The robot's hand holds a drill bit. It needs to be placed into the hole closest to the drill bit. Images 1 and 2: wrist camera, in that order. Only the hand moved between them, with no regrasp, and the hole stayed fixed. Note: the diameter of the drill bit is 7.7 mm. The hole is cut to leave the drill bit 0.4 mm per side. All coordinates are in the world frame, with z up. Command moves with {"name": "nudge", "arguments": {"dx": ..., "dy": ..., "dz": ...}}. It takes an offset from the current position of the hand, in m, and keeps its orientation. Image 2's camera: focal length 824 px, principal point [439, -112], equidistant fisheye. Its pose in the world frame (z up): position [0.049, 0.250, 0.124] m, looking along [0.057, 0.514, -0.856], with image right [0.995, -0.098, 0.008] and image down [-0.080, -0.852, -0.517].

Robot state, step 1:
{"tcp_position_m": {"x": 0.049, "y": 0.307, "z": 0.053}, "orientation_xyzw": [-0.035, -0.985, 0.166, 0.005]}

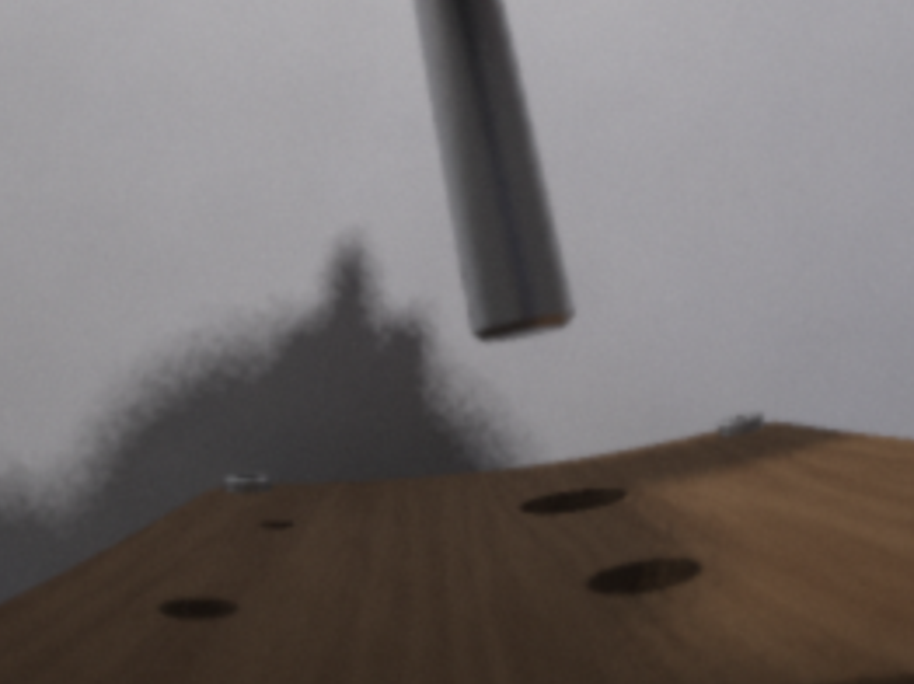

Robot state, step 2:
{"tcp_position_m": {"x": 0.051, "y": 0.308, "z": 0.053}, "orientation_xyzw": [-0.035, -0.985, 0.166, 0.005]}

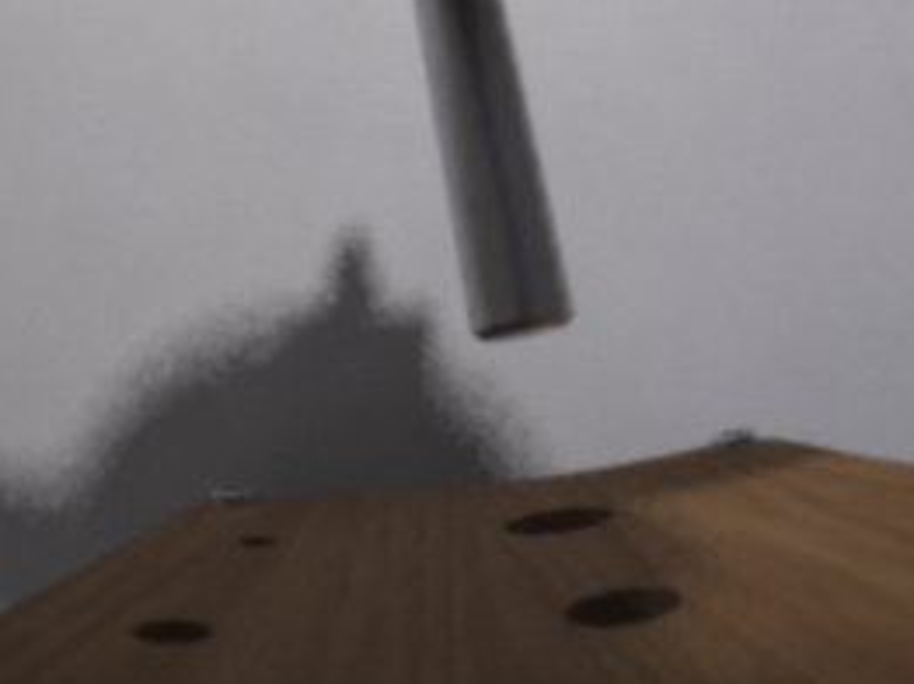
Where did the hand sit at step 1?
{"x": 0.049, "y": 0.307, "z": 0.053}
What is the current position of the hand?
{"x": 0.051, "y": 0.308, "z": 0.053}
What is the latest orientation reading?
[-0.035, -0.985, 0.166, 0.005]
